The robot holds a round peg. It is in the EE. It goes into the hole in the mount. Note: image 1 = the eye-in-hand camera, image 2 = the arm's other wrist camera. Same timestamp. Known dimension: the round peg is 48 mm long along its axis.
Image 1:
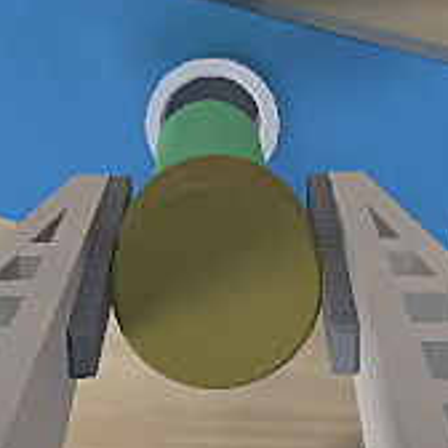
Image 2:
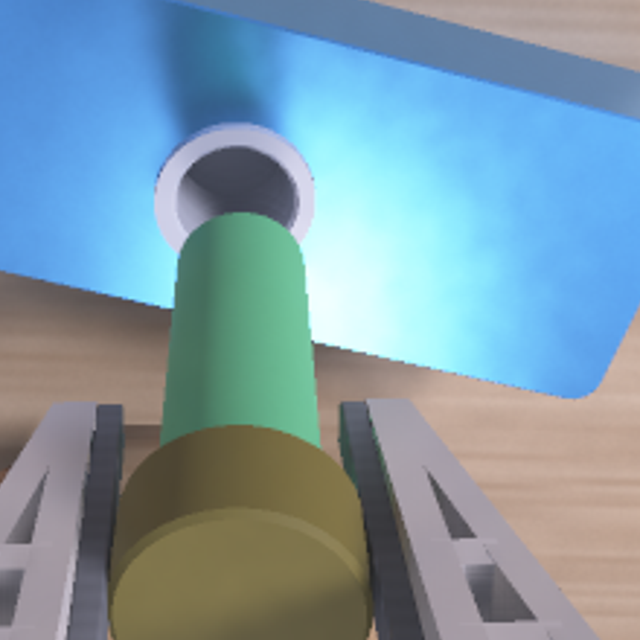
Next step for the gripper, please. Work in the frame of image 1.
Swing the round peg's tail end 2° left, pivoting on its tip. Then guide it straight in.
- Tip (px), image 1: (208, 151)
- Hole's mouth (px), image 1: (212, 124)
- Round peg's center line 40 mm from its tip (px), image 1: (215, 258)
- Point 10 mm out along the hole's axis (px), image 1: (210, 142)
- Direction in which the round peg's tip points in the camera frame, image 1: [-0.05, -0.06, 1.00]
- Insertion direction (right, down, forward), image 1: [-0.01, -0.06, 1.00]
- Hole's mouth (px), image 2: (235, 203)
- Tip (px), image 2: (240, 269)
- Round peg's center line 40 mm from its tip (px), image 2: (239, 541)
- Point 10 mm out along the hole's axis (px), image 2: (238, 246)
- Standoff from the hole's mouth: 14.9 mm
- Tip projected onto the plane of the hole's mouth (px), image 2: (236, 203)
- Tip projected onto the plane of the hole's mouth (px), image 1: (211, 124)
